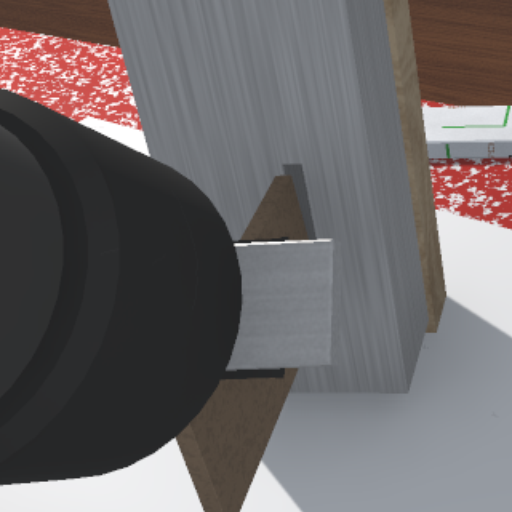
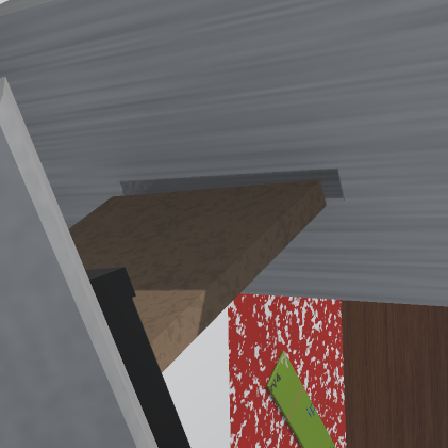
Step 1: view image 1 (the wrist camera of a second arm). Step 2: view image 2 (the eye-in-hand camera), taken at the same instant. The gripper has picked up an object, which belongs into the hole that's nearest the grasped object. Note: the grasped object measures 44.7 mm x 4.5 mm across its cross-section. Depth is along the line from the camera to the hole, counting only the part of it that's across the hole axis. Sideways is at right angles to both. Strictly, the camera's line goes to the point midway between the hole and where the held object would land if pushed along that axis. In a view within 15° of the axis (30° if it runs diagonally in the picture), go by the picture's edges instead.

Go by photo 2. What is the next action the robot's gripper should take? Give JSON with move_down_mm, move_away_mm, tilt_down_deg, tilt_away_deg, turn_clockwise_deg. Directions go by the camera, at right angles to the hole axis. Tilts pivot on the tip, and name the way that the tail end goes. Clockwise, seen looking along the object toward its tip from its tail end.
{"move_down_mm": 0.0, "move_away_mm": 0.0, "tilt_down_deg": 2, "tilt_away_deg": -1, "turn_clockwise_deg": 3}
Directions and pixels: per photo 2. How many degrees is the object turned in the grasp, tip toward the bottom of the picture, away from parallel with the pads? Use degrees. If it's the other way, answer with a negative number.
1.1
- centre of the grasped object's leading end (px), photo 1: [301, 240]
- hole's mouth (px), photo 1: [305, 233]
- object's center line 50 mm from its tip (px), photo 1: [244, 361]
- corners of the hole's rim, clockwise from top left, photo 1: [282, 165], [301, 164], [326, 296], [309, 296]
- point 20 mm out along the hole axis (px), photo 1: [285, 274]
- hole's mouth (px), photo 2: [218, 190]
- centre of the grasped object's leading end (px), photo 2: [208, 199]
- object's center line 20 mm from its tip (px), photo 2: [144, 253]
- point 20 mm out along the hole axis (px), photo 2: [161, 243]
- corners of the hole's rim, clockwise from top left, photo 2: [118, 182], [336, 170], [342, 199], [126, 205]
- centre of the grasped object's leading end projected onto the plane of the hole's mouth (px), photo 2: [218, 190]
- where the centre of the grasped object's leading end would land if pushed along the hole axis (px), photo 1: [305, 233]
